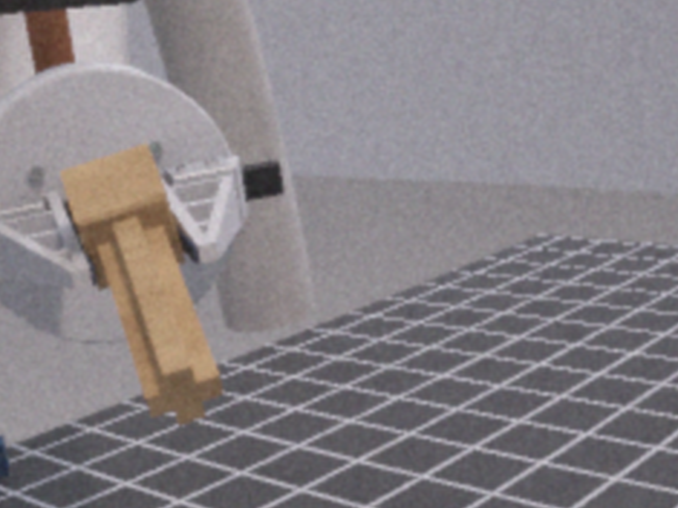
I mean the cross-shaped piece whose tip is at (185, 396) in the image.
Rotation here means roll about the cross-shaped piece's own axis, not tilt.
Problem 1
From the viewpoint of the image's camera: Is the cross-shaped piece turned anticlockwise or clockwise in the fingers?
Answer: Anticlockwise
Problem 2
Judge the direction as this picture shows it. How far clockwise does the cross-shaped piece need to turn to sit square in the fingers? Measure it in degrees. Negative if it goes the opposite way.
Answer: 8.4
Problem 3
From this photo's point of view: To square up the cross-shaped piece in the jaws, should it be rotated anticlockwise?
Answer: No
